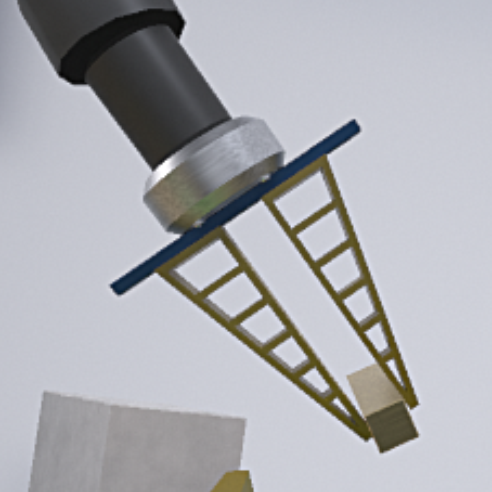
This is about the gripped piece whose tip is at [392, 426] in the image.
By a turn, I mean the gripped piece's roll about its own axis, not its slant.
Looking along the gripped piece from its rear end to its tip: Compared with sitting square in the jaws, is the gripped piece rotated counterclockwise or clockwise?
counterclockwise

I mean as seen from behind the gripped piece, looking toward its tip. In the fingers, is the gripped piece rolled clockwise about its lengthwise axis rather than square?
no

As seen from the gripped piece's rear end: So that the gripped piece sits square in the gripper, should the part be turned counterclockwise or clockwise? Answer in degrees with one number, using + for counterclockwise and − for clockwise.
-11
